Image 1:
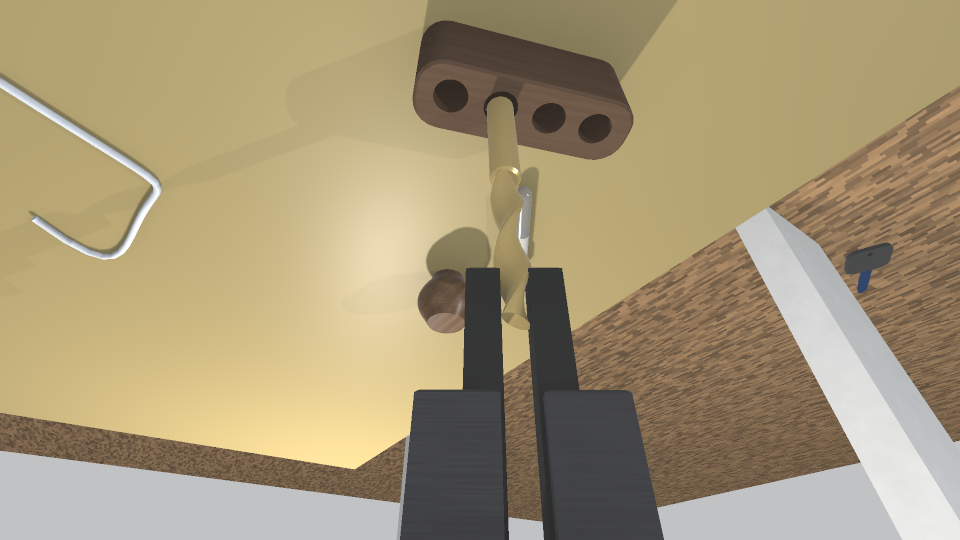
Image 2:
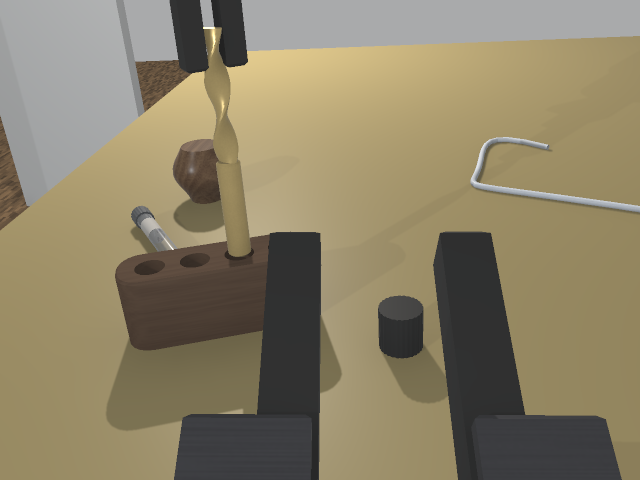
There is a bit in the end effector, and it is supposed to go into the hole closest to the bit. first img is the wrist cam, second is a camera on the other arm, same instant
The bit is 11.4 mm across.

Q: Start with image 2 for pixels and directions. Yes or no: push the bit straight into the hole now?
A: Yes. It's lined up and straight, so push it straight in.
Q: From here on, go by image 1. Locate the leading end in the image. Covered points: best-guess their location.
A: (499, 107)
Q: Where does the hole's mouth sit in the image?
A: (500, 107)
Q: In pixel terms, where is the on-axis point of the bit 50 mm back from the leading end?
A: (505, 183)
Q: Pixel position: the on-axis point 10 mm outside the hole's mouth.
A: (501, 120)
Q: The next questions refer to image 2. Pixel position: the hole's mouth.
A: (239, 253)
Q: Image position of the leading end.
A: (240, 252)
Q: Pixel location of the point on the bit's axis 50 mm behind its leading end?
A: (227, 158)
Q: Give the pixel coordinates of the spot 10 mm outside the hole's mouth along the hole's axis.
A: (236, 235)
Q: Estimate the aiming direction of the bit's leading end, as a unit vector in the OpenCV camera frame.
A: [0.06, 0.89, 0.46]
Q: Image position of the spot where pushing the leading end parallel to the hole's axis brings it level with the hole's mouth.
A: (240, 253)
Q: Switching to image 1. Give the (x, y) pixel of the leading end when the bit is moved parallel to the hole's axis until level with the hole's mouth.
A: (499, 107)
